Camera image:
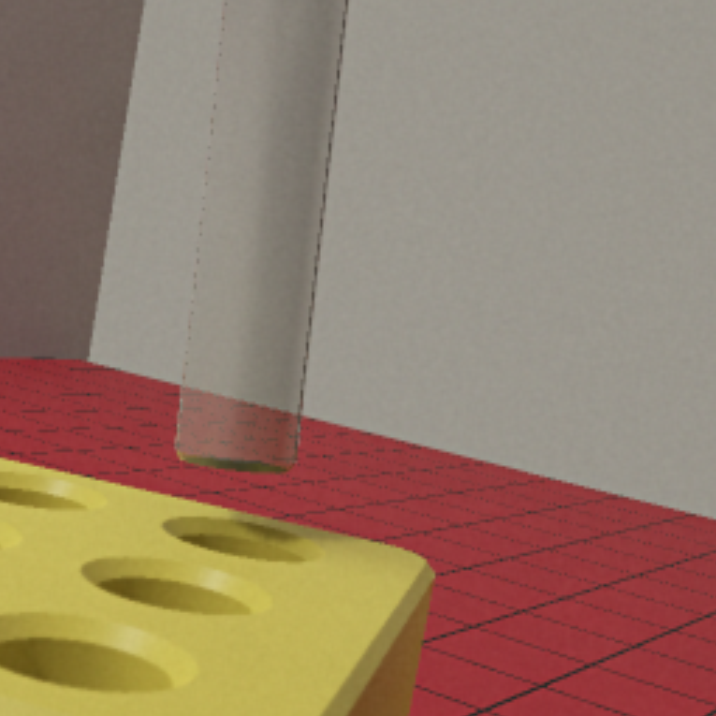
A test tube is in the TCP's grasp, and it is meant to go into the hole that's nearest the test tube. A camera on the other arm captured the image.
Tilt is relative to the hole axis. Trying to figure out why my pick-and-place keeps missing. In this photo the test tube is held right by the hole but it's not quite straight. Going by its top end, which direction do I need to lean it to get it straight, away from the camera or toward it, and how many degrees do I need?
Toward the camera, 3°
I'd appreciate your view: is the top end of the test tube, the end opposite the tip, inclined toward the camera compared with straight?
No
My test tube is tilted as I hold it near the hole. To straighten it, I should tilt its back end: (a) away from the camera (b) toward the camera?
b
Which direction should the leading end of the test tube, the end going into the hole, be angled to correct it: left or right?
left
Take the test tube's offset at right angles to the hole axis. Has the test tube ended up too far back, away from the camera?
Yes
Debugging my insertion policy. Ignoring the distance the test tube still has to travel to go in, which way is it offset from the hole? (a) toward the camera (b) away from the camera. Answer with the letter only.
b
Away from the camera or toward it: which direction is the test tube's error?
Away from the camera.
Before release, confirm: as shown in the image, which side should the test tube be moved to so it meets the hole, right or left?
Right
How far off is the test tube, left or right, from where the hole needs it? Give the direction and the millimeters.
2.2 mm left
